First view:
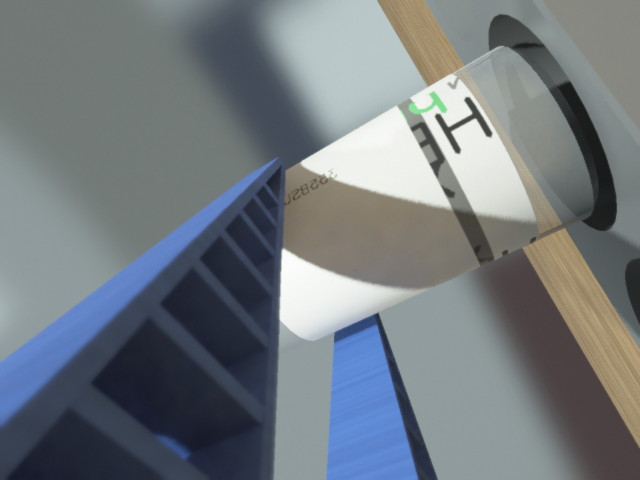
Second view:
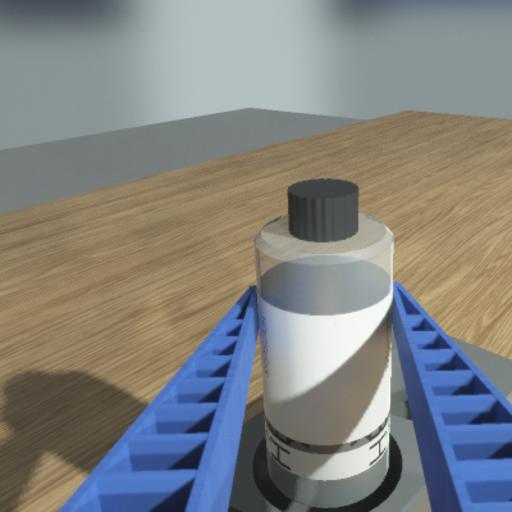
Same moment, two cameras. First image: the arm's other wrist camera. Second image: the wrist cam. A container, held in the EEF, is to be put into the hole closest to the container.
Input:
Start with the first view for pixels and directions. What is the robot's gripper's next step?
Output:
It's lined up and straight, so push it straight in.
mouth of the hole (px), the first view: (544, 126)
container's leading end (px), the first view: (547, 129)
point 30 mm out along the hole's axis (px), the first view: (412, 194)
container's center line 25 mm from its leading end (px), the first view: (434, 188)
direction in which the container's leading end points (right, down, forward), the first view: [0.85, -0.45, -0.27]
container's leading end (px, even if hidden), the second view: (328, 463)
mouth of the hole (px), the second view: (327, 458)
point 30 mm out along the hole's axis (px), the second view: (326, 379)
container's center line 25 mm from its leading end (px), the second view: (327, 397)
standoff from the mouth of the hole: 0.2 mm
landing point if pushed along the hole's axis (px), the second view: (328, 463)
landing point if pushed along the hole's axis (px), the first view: (548, 128)

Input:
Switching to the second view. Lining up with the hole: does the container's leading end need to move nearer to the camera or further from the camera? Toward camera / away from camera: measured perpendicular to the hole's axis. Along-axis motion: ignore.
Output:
further

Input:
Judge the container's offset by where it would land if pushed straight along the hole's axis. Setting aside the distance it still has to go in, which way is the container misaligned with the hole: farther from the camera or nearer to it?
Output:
Nearer
